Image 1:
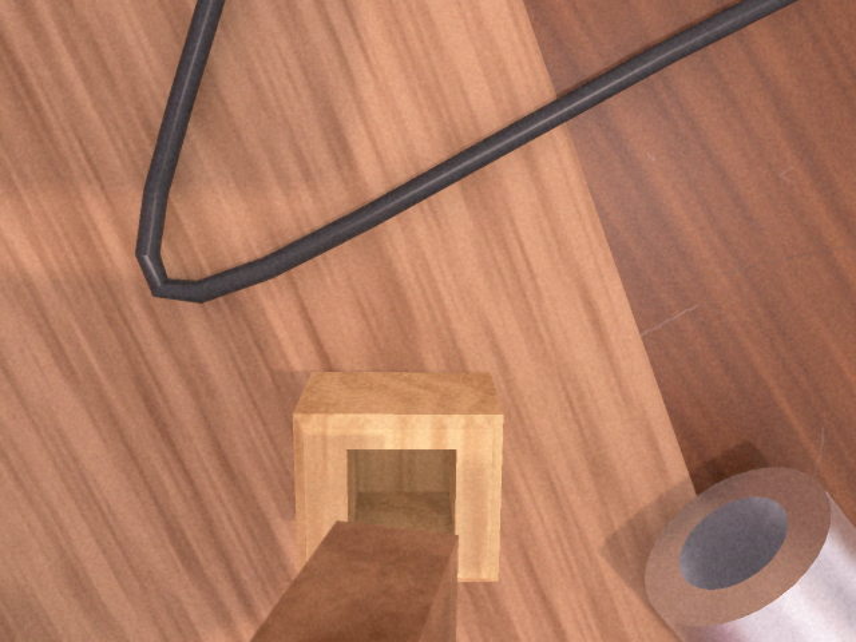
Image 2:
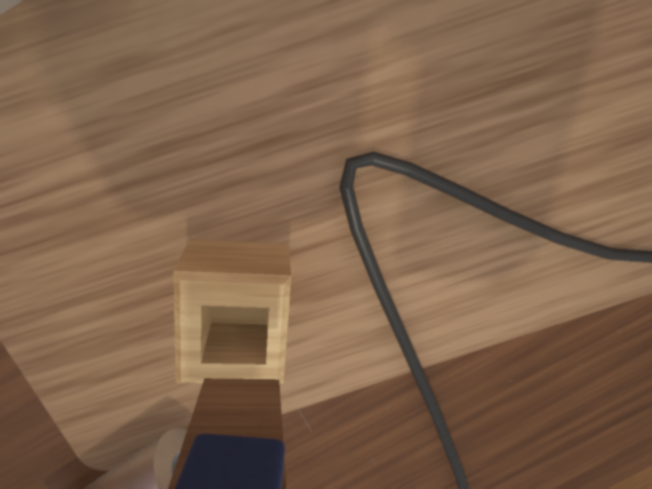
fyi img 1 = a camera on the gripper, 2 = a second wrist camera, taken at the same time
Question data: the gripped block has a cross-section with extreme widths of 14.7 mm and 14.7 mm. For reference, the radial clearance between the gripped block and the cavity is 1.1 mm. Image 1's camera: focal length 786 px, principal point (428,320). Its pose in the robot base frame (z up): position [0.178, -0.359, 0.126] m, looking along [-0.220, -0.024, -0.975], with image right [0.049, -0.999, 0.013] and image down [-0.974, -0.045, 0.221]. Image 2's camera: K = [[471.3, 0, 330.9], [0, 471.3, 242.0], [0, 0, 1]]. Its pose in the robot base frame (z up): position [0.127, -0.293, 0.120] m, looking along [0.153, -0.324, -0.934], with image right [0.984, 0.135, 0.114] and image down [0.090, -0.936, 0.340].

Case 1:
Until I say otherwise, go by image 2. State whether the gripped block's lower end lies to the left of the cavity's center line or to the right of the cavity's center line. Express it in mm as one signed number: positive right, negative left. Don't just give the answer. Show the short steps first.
Tip at (240,413), cavity at (234,336)
Gap along the axis ≈ 29.5 mm
Pushed straight in, it lands at (248,336)
Its miss has a component of 13.3 px right
Scale that way ≈ 3.92 px/mm
Offset = 13.3 / 3.92 = 3.4 mm
=> 3.4
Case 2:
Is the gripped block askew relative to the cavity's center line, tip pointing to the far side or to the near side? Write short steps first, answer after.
If it were straight, the gripped block would be seen about 40° from end-on
It's seen about 26° from end-on
Its rear end leans 40 - 26 = 14° to the near side, so its tip points to the far side
=> far side
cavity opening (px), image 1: (401,500)
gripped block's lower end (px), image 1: (396,583)
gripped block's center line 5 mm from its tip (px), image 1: (385,607)
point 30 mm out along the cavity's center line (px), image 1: (396,611)
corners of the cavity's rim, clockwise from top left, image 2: (201,305), (269,307), (266,364), (200,363)
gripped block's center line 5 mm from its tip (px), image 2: (238,426)
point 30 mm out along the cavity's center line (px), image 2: (222,415)
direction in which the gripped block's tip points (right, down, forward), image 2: [-0.13, -0.11, 0.98]
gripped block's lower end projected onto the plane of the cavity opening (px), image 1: (401,480)
